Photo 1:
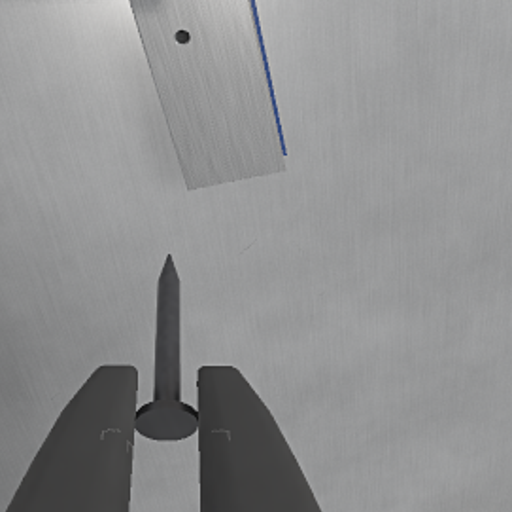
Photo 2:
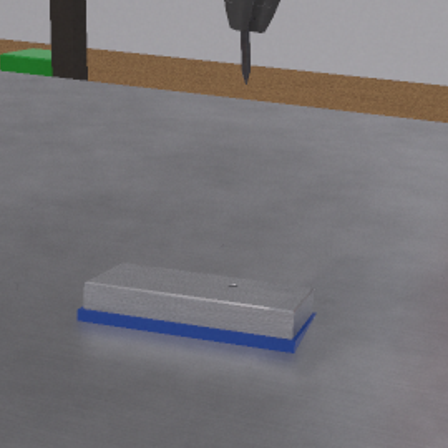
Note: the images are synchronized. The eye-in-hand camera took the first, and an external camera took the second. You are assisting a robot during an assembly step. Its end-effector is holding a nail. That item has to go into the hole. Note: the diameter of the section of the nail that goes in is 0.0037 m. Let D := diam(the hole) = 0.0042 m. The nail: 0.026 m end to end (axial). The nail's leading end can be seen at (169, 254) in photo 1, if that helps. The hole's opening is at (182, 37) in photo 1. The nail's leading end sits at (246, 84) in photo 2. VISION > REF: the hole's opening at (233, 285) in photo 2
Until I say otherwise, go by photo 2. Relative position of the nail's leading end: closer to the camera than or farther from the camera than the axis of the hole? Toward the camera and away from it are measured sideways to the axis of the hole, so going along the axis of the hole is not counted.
Farther

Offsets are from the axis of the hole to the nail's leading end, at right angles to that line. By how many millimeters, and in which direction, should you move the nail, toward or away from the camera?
3 mm toward the camera

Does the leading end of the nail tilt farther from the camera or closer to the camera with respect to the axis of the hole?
Closer

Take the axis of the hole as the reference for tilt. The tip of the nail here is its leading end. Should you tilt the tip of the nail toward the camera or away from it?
away
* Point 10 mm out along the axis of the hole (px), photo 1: (182, 53)
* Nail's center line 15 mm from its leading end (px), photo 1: (168, 340)
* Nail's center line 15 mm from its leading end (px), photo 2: (245, 46)
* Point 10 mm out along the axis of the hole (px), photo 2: (234, 261)
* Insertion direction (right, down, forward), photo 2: [-0.08, 0.99, 0.14]
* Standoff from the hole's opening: 82 mm
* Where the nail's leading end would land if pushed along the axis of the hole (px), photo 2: (233, 283)
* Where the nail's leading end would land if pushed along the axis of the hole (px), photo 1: (174, 42)

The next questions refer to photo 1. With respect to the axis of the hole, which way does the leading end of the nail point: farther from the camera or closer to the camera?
Closer

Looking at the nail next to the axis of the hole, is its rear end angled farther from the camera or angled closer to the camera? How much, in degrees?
5° farther
